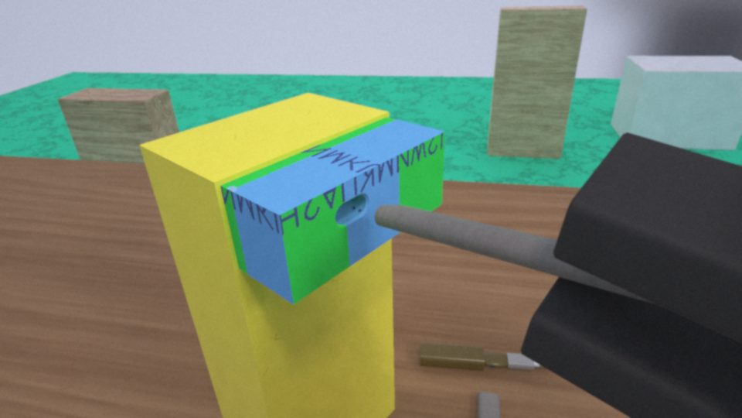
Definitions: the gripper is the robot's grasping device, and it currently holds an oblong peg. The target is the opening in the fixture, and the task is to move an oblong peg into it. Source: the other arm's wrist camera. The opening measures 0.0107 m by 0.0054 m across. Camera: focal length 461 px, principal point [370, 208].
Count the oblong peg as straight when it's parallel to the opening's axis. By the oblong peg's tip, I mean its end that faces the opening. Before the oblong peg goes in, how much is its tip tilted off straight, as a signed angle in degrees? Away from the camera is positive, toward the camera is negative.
+9.9°

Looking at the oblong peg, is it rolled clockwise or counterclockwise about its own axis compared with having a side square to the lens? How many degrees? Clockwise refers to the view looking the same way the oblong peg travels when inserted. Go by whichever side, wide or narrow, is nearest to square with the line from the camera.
11.2° counterclockwise

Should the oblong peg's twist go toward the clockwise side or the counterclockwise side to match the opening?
counterclockwise

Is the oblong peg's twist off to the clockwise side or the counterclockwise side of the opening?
clockwise

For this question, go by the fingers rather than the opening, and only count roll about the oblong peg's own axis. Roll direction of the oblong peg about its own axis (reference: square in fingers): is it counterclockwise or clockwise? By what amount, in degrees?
26.0° clockwise

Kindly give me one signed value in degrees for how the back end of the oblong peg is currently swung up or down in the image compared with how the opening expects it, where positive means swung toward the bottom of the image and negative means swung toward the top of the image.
-5.7°

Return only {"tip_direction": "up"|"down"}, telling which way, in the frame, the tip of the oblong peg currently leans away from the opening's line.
{"tip_direction": "down"}
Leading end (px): [390, 215]
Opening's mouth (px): [352, 210]
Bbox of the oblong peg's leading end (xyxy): [374, 204, 405, 226]
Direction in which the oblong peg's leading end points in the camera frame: [-0.67, -0.17, 0.72]
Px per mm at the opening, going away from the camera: 2.6
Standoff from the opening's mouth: 10.6 mm
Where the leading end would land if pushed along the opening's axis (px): [356, 201]
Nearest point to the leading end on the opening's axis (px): [386, 224]
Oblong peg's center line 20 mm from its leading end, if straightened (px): [466, 246]
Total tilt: 11.4°
